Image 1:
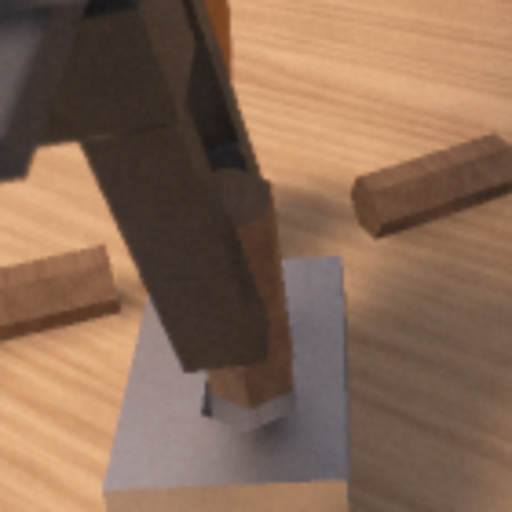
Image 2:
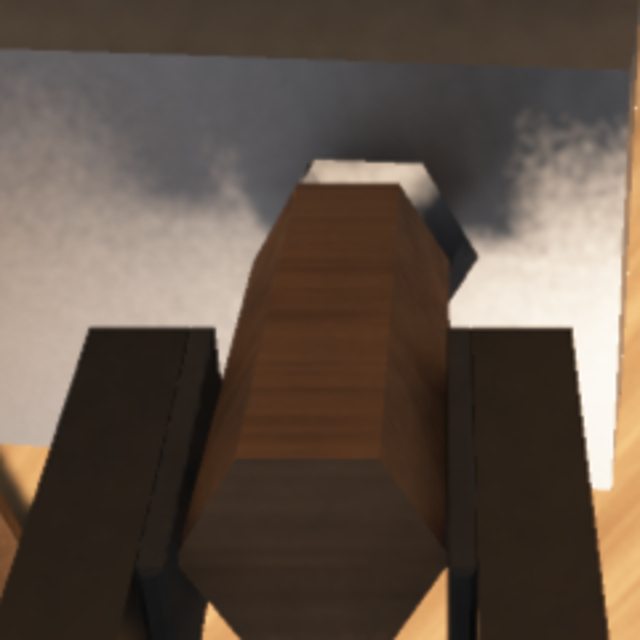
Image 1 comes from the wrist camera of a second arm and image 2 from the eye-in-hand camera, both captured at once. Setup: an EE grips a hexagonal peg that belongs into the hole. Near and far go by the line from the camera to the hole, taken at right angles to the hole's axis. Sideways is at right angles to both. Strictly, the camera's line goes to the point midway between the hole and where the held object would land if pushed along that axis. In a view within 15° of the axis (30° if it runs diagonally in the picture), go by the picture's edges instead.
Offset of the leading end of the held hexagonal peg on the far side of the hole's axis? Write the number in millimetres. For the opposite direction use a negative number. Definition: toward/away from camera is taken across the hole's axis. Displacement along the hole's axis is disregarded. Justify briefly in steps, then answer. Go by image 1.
Image 1: tip at [252, 373], hole at [249, 394]
Image 2: tip at [351, 261], hole at [369, 251]
Let g be the gap along the axis, d the offset away from image 1's camera, and s the offset to the right in image 1
s ≈ 1.1 mm
In image 1 it looks 3.6 mm out along the axis: 0.75 g + 0.66 d = 3.6
In image 2 it looks -1.1 mm across the axis (right is positive): -0.83 d - 0.55 s = -1.1
Solving: g = 4.3 mm, d = 0.6 mm
So: 0.6
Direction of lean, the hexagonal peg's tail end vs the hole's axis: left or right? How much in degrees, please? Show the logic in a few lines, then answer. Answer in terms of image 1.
Tip at [252, 373]
30 mm back along its center line: [232, 254]
If it were straight, that would be at [234, 236]
The difference has a component of 3.9 px left
At about 6.02 px/mm, that's 3.9 / 6.02 = 0.6 mm
Its tail end leans asin(0.6 / 30) = 1° that way, so its tip points right
So: Left, 1°
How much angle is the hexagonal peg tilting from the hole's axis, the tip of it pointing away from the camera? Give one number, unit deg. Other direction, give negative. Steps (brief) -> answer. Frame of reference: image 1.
Tip at [252, 373]
30 mm back along its center line: [232, 254]
If it were straight, that would be at [234, 236]
The difference has a component of 15.3 px towards the camera
At about 3.3 px/mm, that's 15.3 / 3.3 = 4.6 mm
Its tail end leans asin(4.6 / 30) = 9° that way, so its tip points away from the camera
So: 9
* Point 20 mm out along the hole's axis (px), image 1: [237, 307]
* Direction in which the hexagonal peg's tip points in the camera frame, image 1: [0.09, 0.75, 0.65]
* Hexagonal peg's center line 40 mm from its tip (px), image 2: [315, 541]
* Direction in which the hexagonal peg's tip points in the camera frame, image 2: [0.00, -0.48, 0.88]
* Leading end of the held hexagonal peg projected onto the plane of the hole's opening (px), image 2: [361, 240]
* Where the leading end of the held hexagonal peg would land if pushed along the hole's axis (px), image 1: [255, 391]
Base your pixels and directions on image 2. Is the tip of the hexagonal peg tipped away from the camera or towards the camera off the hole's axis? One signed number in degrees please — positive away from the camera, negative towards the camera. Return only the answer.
4
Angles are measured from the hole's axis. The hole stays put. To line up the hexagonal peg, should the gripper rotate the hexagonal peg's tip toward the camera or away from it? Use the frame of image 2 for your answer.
Rotate the tip 4° toward the camera.
